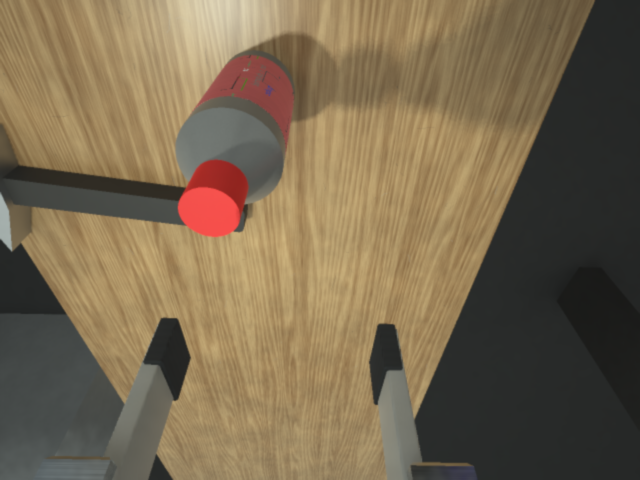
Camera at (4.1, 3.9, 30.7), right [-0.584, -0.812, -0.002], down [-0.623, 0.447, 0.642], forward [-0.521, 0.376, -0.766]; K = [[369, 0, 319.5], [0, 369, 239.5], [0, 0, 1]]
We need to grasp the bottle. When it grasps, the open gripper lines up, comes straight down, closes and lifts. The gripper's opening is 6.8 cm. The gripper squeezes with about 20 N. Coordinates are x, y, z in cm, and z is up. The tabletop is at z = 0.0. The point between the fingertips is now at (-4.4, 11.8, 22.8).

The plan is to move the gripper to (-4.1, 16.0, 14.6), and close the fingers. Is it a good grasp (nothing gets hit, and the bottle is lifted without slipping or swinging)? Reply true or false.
false

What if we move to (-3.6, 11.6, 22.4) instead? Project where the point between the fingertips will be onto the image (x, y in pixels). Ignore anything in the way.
(271, 318)

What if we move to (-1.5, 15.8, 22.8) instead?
(144, 340)

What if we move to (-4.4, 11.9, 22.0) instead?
(280, 322)

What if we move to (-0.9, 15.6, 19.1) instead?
(167, 258)

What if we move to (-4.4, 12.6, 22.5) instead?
(264, 341)

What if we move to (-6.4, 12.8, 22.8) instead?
(292, 373)

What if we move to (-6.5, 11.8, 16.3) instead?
(315, 255)

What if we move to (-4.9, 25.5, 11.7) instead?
(155, 280)
